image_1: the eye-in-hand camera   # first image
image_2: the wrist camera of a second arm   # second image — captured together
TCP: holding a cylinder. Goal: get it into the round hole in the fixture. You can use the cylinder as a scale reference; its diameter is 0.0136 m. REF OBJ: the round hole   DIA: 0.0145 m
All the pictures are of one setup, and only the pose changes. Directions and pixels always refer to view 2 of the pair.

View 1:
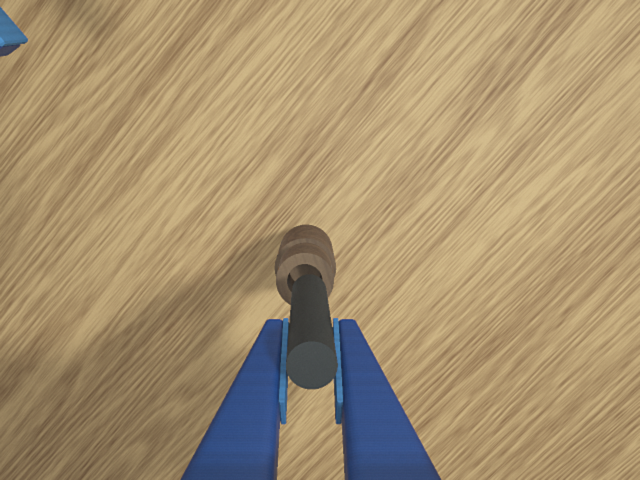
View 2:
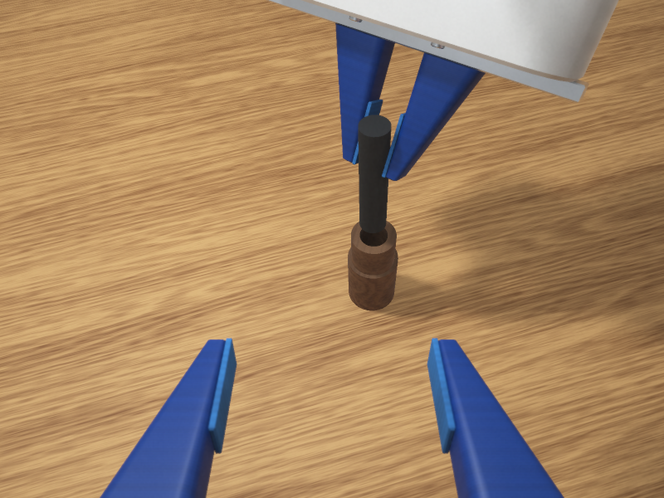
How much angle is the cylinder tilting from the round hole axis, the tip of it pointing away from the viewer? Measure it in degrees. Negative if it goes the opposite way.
-1

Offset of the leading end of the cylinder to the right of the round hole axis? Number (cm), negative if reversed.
-0.1

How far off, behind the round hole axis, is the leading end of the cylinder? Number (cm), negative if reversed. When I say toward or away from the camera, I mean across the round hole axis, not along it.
0.2

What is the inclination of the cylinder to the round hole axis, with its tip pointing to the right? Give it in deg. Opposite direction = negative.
1
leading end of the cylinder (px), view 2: [372, 222]
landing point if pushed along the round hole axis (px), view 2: [372, 231]

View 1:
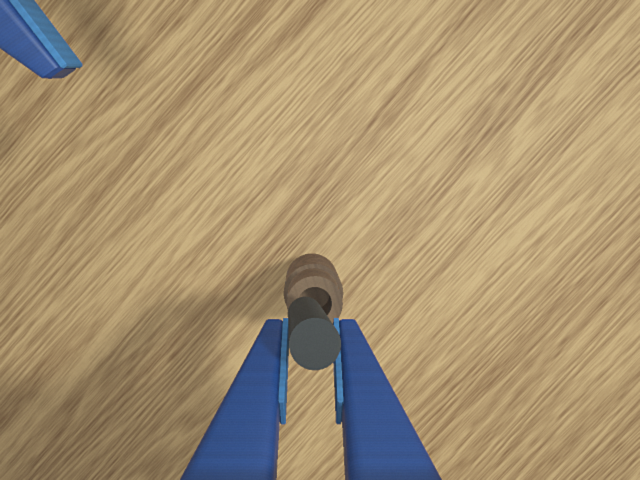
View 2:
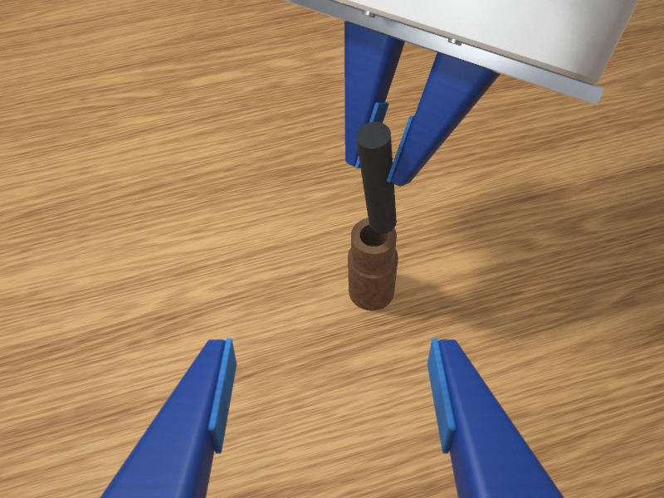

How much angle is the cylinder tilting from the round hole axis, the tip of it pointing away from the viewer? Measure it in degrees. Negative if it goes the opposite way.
6

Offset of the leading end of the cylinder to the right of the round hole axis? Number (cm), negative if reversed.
0.4

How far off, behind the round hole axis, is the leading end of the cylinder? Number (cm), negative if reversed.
-0.1

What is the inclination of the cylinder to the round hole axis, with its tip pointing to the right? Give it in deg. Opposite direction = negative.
5
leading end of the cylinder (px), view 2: [382, 221]
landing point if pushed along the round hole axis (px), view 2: [381, 237]

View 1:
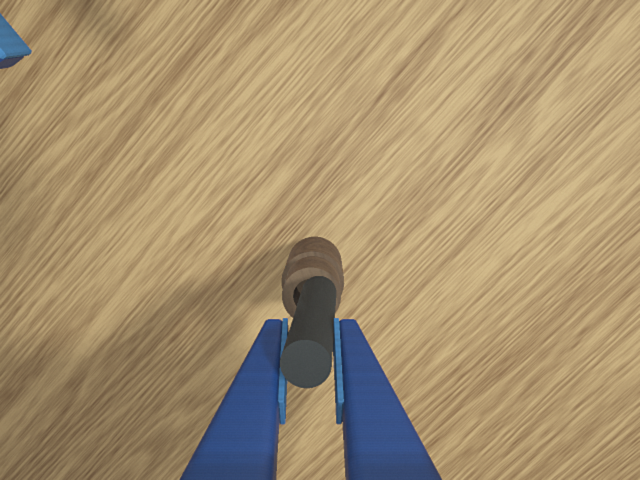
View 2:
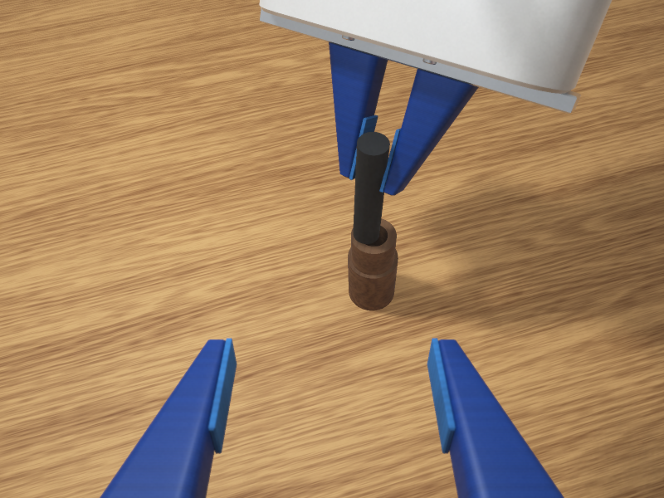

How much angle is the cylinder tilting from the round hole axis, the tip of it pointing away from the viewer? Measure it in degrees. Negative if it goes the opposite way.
1

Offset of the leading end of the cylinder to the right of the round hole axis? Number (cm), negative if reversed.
-0.4

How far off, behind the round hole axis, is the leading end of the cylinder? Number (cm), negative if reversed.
-0.1

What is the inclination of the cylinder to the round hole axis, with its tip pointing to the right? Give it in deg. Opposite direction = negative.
-2
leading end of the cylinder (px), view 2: [366, 233]
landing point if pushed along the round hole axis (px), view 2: [366, 235]

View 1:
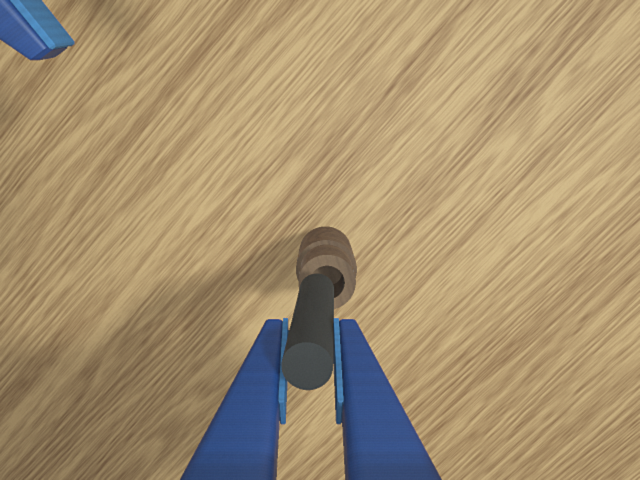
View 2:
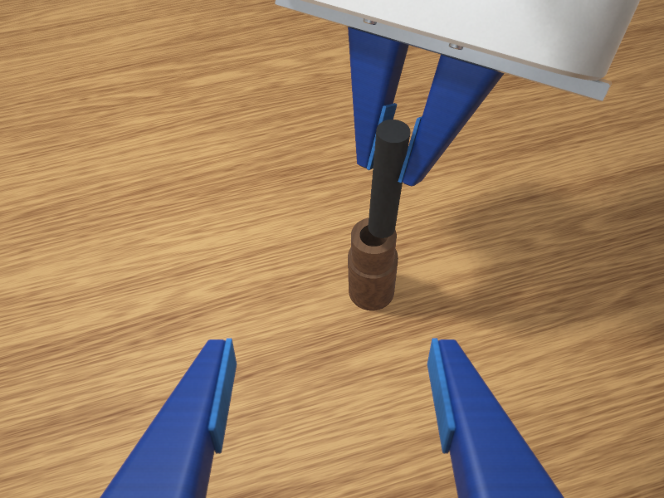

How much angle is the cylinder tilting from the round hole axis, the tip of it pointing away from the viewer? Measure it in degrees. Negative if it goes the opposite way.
0

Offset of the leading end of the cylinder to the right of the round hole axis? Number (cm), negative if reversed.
0.4

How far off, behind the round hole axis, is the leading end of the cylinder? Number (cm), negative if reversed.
-0.2

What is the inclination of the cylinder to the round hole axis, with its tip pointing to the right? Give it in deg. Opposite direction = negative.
-2
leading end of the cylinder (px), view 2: [381, 227]
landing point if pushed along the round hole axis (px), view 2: [381, 238]

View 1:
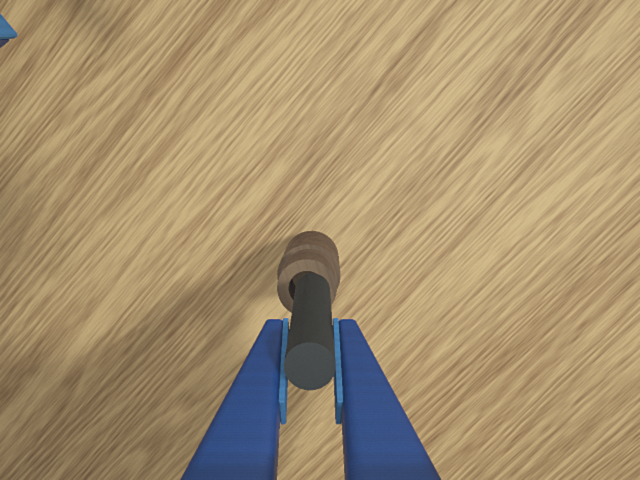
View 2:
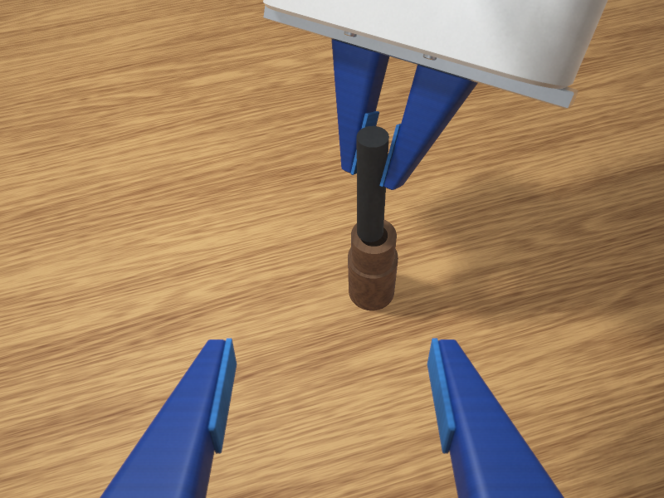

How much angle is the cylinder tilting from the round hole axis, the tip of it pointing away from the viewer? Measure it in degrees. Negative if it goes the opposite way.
-2

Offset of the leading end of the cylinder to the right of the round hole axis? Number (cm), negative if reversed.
-0.2

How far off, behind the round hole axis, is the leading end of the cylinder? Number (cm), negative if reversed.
0.1

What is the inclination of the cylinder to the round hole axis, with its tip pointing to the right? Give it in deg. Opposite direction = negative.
0
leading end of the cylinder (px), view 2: [370, 231]
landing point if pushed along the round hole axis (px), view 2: [370, 233]

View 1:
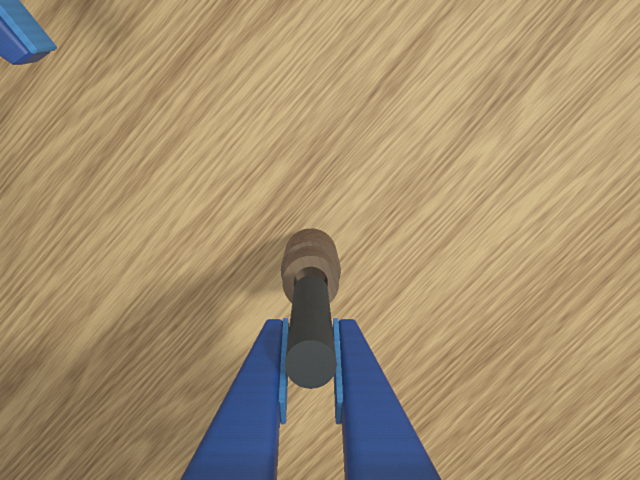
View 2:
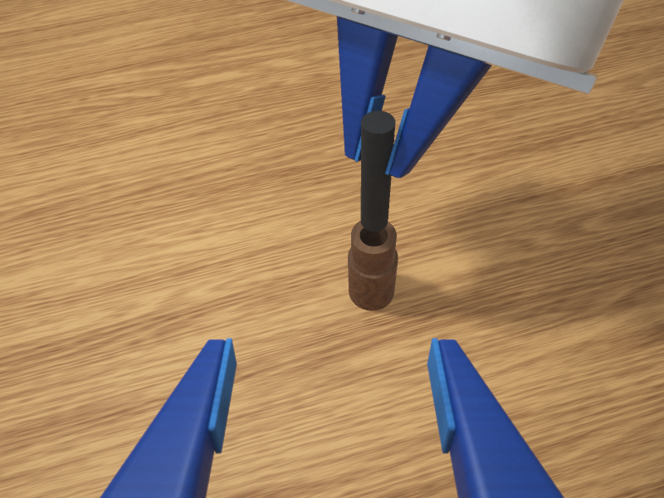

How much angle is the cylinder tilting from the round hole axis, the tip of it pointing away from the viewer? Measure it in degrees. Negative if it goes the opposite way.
0

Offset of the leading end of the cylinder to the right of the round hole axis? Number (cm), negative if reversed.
0.0

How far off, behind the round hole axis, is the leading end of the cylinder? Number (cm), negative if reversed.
0.0

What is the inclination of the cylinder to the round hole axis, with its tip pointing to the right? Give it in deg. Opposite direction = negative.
0
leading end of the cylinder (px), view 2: [374, 220]
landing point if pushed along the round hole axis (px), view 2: [373, 235]
